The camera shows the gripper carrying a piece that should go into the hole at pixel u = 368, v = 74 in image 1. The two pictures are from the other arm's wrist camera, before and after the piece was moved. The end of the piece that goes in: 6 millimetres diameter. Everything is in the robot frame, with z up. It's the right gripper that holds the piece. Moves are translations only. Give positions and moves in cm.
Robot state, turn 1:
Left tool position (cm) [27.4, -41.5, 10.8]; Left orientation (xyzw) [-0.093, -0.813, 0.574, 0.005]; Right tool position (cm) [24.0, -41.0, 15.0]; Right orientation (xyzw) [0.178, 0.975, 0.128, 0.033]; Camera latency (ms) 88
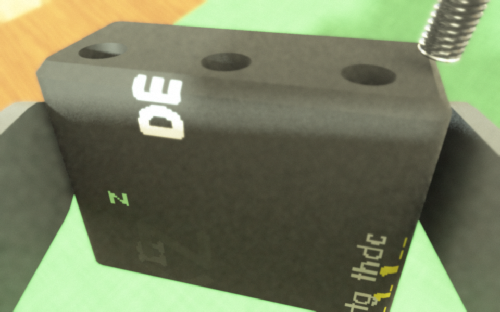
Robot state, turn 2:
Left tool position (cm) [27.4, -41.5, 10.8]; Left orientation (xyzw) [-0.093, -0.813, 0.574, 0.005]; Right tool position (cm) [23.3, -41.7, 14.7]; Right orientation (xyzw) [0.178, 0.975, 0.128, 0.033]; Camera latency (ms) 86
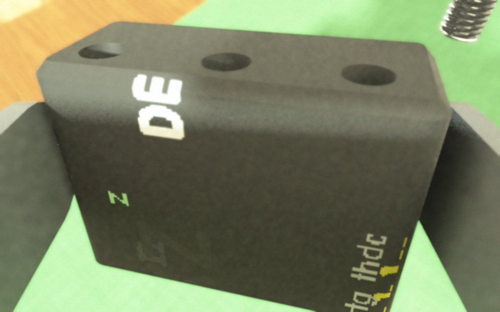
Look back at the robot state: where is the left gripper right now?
[27.4, -41.5, 10.8]

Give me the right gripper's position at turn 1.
[24.0, -41.0, 15.0]

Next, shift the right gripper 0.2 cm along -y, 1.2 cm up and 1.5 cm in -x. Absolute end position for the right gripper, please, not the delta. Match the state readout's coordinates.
[21.8, -41.9, 15.9]
